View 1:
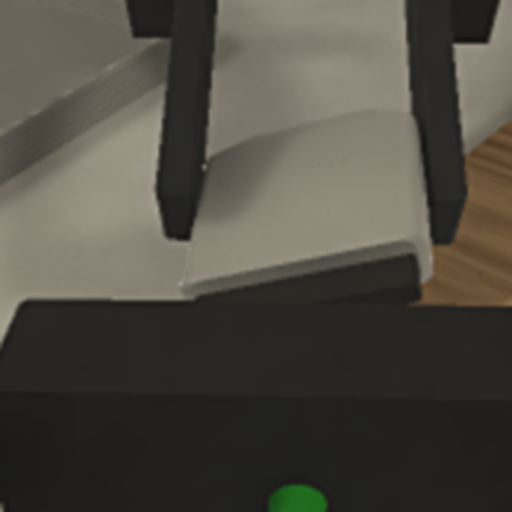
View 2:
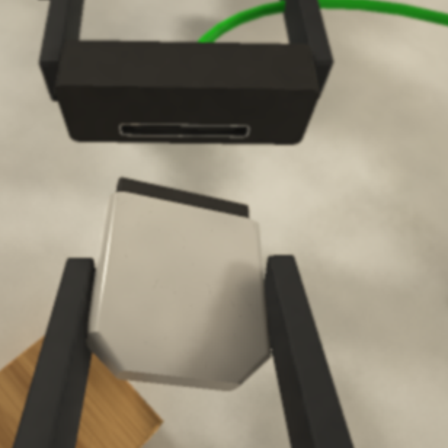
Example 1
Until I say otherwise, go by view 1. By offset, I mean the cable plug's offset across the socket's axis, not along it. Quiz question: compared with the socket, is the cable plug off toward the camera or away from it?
Away from it
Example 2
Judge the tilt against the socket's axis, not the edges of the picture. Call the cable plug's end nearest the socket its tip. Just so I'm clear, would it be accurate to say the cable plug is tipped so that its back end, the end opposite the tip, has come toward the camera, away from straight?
Yes
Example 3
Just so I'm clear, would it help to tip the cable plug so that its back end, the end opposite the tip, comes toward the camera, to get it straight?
No
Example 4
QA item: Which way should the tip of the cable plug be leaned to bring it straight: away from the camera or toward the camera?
The tip should be leaned 7° toward the camera.
